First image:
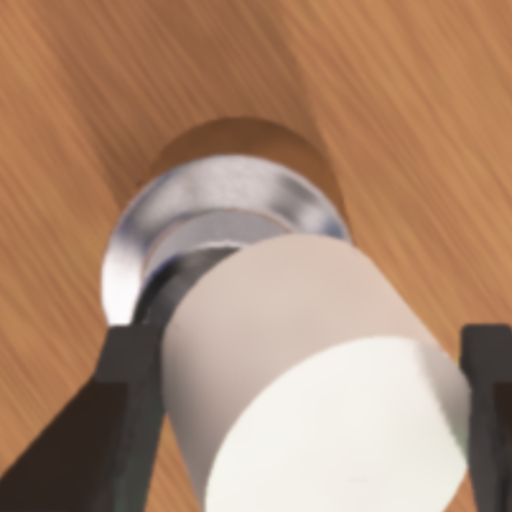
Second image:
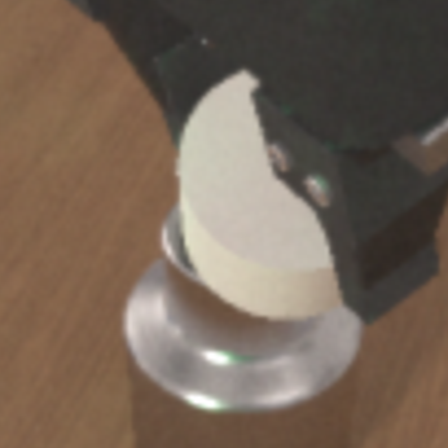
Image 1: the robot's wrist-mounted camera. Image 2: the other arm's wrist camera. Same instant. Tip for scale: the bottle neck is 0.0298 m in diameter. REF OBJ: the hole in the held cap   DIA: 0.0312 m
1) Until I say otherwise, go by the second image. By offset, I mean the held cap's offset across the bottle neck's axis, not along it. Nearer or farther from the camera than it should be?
nearer

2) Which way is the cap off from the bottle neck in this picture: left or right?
right

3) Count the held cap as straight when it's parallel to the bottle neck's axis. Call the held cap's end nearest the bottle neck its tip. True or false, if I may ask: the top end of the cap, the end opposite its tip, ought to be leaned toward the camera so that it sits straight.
False

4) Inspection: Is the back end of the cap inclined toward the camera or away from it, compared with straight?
The back end is inclined 24° toward the camera.

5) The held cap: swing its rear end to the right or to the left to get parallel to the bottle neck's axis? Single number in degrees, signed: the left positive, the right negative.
2
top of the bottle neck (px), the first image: x=222, y=339
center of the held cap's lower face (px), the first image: x=278, y=344
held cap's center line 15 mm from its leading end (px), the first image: x=317, y=414
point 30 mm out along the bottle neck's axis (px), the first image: x=208, y=441
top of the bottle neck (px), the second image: x=245, y=229
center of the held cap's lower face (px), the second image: x=285, y=221
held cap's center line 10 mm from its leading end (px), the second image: x=288, y=199
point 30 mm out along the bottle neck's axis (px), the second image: x=247, y=99
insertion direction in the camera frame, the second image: [0.05, 0.62, 0.78]
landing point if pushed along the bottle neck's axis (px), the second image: x=283, y=252
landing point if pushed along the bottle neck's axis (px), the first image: x=278, y=324

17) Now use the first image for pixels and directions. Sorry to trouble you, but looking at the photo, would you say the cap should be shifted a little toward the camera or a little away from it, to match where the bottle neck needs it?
away

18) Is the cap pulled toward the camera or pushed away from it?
pulled
